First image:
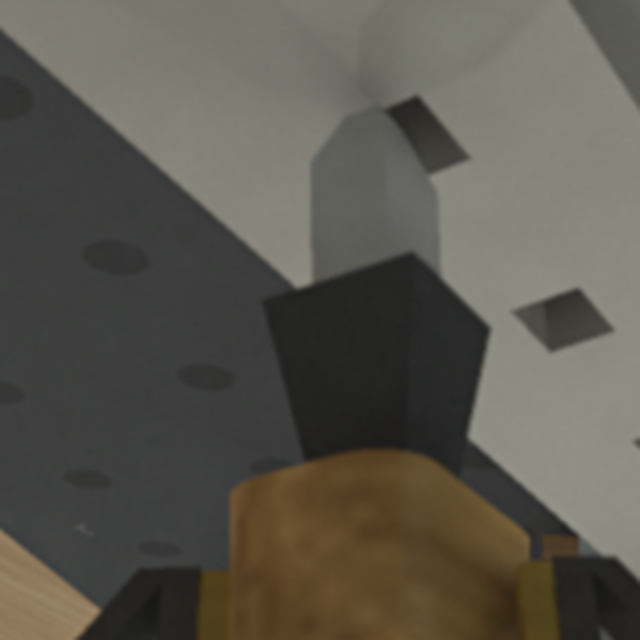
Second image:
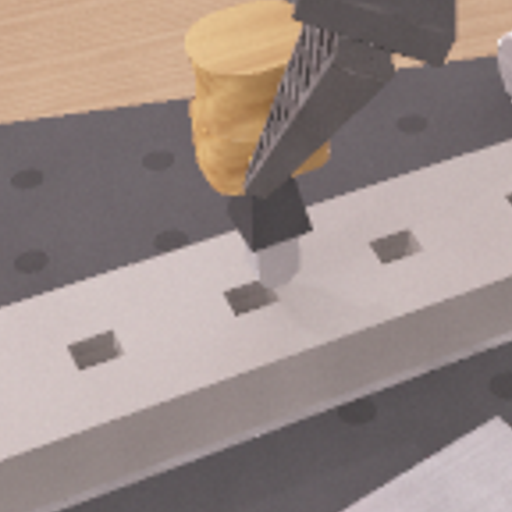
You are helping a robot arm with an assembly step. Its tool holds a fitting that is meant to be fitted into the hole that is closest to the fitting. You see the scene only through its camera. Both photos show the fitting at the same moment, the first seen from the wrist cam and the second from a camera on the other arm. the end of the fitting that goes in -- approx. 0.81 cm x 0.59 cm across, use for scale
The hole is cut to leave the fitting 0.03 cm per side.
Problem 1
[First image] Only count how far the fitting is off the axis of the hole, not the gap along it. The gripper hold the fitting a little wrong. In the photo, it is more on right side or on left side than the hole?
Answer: Left side
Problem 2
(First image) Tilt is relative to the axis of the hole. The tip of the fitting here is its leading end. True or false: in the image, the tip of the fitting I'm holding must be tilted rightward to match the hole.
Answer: False
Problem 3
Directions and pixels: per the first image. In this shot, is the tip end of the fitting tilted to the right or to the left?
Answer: It's tilted to the right.
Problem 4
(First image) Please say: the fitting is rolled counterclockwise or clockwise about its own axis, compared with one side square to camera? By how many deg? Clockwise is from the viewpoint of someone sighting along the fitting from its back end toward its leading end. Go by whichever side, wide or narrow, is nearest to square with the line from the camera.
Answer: counterclockwise, 28 deg
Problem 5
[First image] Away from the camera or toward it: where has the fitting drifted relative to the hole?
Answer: Toward it
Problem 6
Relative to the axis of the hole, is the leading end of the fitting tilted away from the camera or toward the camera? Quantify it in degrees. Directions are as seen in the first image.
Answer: toward, 3 deg
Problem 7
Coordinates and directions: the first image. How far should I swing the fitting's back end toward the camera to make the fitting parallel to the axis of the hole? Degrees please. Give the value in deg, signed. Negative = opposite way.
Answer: 3
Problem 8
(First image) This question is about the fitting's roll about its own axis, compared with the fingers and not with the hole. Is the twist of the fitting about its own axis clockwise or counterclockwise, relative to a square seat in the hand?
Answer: counterclockwise
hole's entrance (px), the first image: x=406, y=143
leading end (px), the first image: x=373, y=123
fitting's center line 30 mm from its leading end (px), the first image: x=384, y=511
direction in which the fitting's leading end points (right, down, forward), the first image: [-0.01, -0.96, 0.29]
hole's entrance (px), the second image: x=251, y=296
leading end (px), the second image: x=275, y=282
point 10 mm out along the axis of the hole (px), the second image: x=249, y=259
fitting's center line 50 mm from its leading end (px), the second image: x=254, y=66
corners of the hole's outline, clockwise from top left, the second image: x=222, y=292, x=265, y=277, x=280, y=300, x=236, y=316
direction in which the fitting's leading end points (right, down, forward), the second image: [0.02, 0.71, 0.70]
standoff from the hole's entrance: 1.4 mm
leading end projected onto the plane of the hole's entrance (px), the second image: x=276, y=287
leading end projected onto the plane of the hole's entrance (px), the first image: x=372, y=107
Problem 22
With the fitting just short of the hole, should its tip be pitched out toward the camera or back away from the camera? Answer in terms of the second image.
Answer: Back away from the camera
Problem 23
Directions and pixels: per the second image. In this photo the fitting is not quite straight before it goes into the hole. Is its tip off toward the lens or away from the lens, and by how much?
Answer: Toward the lens, 2°
